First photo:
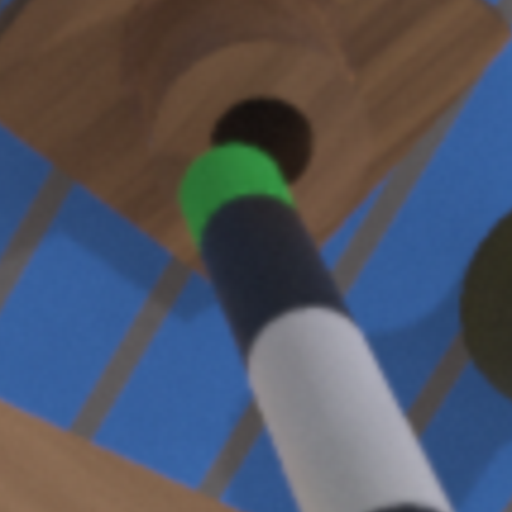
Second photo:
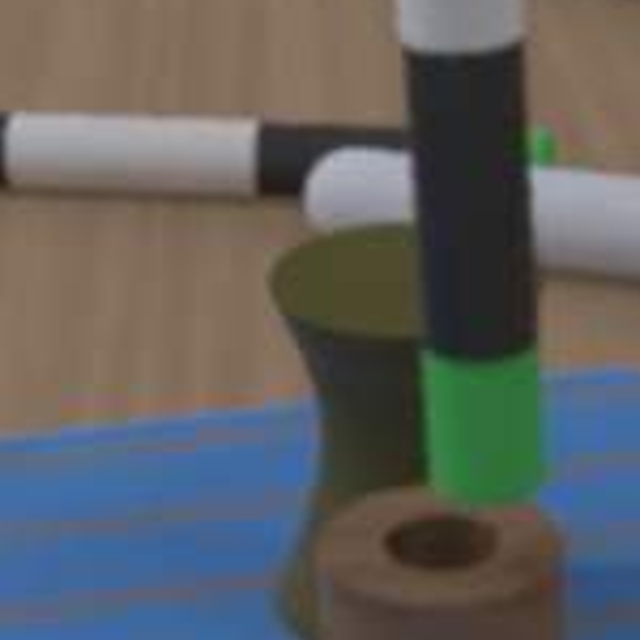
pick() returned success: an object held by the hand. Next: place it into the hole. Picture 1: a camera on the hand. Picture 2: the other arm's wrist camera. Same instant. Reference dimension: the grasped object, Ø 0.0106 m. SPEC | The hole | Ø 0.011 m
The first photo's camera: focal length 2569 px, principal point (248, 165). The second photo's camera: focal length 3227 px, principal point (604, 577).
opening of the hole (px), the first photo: (261, 145)
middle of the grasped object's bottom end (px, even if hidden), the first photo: (229, 190)
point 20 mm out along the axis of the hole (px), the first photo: (282, 214)
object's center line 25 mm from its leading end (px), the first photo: (272, 285)
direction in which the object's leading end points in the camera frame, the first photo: [-0.17, -0.35, 0.92]
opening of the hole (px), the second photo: (442, 542)
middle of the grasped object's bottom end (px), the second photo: (490, 486)
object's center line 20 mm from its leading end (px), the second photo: (477, 281)
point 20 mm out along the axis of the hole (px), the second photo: (438, 346)
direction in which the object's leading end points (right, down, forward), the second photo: [0.04, 0.90, 0.44]
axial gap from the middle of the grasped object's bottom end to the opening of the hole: 6 mm
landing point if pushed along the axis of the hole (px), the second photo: (491, 548)
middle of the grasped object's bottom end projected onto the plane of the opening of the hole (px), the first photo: (224, 168)

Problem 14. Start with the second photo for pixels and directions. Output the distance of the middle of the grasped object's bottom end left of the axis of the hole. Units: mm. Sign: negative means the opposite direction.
-4

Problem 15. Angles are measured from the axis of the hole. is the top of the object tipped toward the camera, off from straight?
no

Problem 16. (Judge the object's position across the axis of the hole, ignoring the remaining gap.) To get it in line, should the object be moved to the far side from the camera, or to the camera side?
To the far side from the camera, 1 mm.

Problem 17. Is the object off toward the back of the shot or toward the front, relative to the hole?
Toward the front
